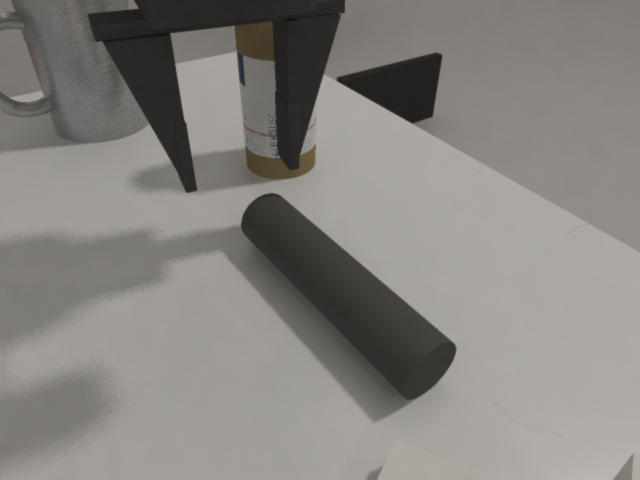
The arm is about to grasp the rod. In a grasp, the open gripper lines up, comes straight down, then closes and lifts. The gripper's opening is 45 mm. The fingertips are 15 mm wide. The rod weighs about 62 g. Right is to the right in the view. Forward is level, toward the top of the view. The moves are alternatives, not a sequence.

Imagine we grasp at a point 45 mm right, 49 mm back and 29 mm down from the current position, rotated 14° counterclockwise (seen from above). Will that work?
Yes.

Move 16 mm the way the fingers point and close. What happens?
It slips out as the fingers close.

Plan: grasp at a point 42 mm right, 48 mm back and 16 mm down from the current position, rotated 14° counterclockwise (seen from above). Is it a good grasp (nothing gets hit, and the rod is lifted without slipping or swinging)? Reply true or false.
false
